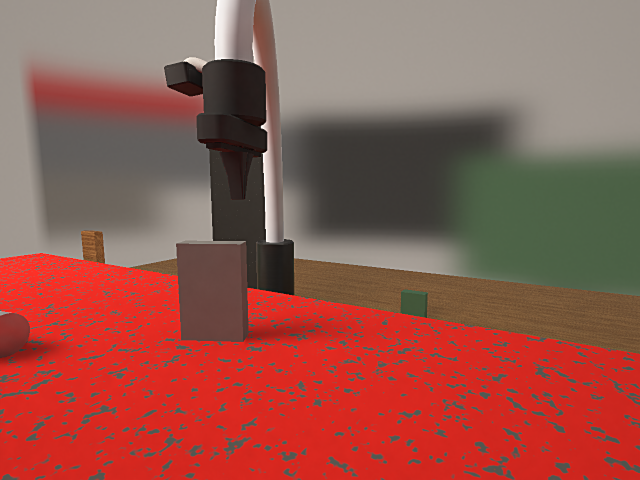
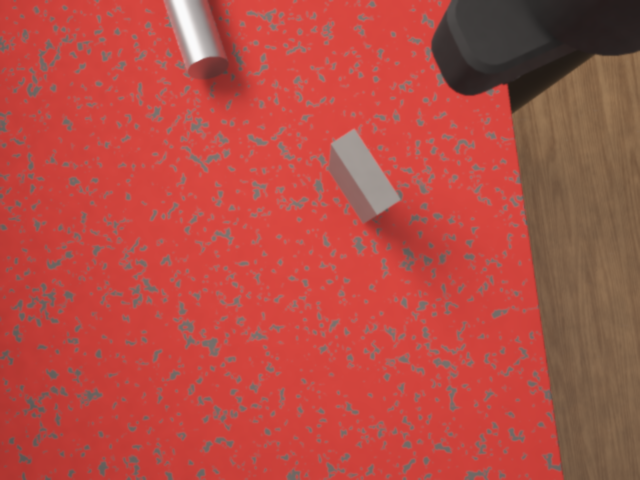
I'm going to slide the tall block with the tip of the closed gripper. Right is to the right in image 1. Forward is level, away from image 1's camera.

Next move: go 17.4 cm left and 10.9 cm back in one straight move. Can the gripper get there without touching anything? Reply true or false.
true
